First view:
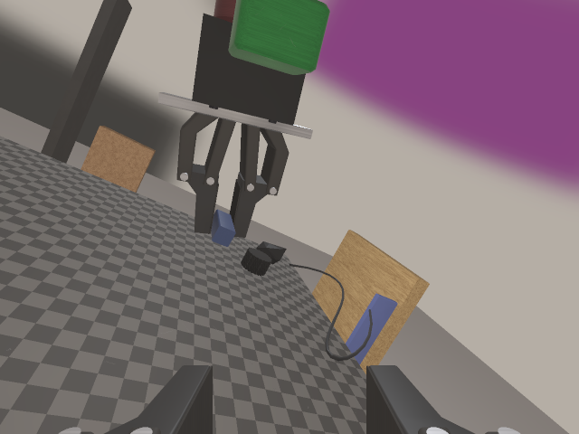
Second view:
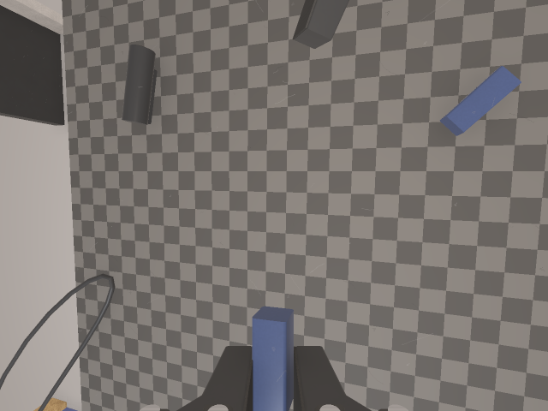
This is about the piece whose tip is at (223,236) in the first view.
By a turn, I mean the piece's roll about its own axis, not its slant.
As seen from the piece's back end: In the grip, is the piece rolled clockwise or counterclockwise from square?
counterclockwise
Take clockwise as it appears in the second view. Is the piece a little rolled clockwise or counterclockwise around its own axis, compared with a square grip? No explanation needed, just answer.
clockwise
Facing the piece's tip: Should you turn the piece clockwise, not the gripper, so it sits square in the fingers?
no
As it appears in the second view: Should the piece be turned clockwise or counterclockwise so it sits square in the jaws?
counterclockwise
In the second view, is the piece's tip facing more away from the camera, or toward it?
toward
